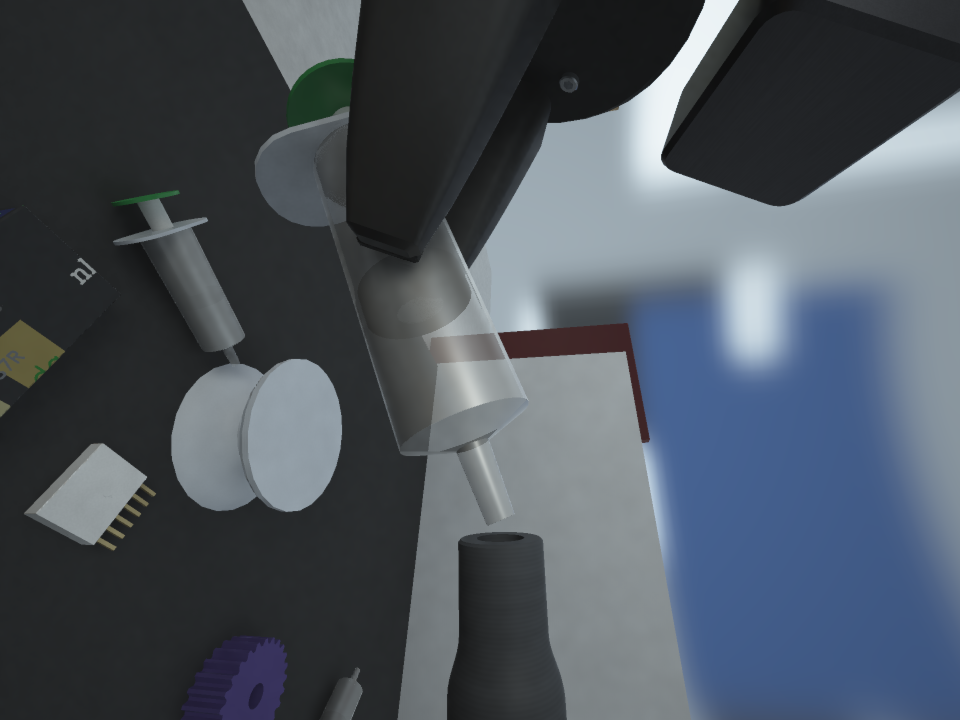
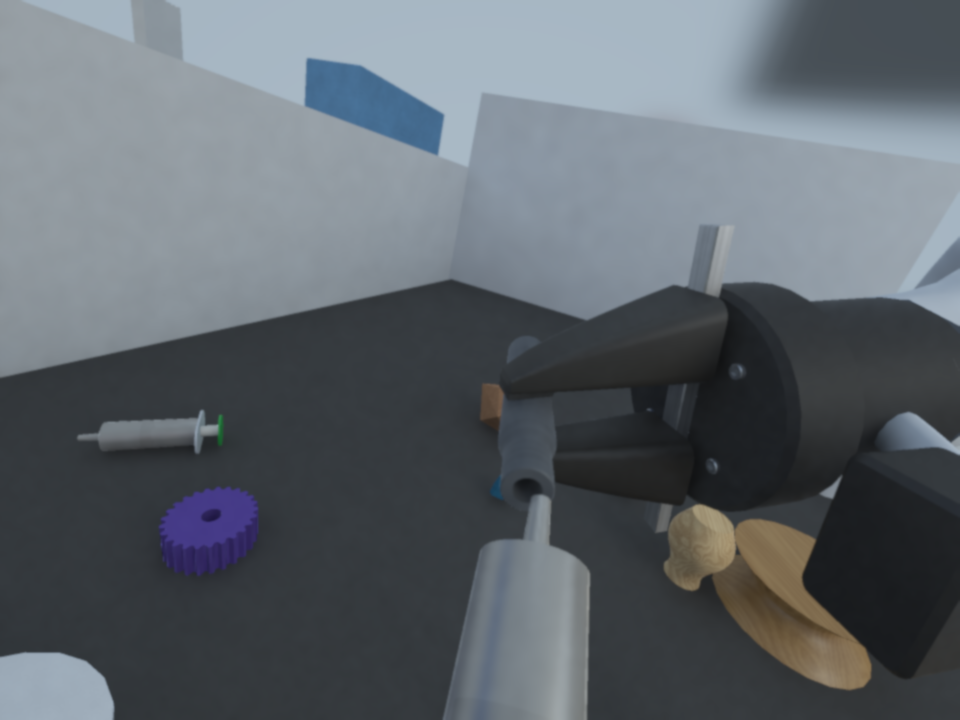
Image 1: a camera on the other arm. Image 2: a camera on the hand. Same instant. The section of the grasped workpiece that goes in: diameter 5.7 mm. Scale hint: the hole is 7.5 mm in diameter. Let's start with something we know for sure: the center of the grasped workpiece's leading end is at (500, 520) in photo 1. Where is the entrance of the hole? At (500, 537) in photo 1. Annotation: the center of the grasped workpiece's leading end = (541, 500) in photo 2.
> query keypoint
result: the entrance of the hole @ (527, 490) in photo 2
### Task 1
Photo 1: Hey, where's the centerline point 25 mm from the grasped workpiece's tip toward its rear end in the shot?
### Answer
(445, 375)

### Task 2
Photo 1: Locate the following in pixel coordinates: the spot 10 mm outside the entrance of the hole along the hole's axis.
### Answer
(498, 471)

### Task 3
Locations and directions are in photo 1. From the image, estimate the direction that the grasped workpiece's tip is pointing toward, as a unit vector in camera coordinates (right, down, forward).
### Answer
[0.36, 0.86, -0.36]

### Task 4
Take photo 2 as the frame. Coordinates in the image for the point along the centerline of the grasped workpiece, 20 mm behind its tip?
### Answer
(529, 592)

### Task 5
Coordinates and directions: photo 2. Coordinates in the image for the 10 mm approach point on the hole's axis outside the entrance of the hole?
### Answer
(527, 521)

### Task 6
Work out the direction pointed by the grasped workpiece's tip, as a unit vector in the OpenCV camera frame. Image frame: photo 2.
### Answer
[0.22, -0.65, 0.72]

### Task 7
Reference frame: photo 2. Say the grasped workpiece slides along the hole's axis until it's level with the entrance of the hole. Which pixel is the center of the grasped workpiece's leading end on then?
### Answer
(540, 491)

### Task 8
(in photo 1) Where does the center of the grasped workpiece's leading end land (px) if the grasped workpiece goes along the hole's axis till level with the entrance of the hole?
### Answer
(501, 541)

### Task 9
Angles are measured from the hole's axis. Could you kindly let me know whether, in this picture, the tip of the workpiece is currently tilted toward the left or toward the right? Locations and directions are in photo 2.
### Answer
The tip is tilted toward the right.

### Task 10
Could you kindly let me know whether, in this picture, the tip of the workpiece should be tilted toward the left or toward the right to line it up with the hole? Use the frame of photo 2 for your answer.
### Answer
The tip should be tilted toward the left.

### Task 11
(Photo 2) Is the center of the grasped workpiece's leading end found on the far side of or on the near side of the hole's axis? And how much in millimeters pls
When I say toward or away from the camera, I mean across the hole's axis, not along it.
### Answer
0.2 mm to the far side

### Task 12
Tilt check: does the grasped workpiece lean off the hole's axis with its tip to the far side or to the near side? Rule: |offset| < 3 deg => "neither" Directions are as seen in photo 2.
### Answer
near side

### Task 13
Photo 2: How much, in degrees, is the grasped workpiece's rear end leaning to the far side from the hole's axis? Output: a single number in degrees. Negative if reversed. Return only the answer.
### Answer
19
